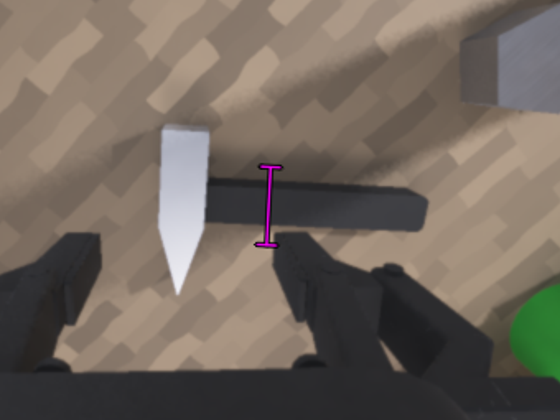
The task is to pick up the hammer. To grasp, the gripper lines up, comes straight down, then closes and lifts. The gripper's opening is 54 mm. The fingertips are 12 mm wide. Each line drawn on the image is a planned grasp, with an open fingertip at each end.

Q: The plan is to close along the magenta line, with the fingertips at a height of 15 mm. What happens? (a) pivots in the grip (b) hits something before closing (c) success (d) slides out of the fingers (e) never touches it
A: a
